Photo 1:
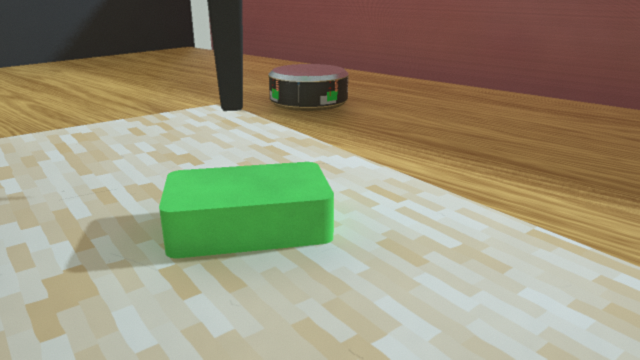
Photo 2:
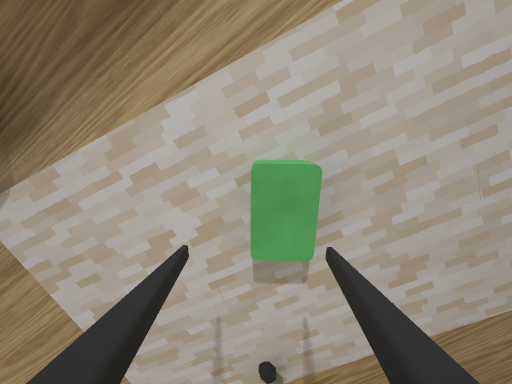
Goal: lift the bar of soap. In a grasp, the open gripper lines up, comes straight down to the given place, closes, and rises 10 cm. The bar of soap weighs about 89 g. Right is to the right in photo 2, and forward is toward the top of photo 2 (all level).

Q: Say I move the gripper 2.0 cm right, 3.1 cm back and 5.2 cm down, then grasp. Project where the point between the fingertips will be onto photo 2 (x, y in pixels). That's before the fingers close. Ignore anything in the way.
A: (279, 249)

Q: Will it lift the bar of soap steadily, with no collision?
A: Yes

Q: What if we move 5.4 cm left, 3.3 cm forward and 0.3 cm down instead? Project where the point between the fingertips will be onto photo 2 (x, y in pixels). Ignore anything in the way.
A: (162, 198)

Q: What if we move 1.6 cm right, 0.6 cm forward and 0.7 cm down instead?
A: (281, 237)

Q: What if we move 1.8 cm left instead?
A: (226, 251)

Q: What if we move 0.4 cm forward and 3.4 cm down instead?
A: (257, 222)

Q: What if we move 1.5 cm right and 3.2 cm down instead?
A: (277, 228)

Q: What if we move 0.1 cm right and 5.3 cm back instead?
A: (259, 320)
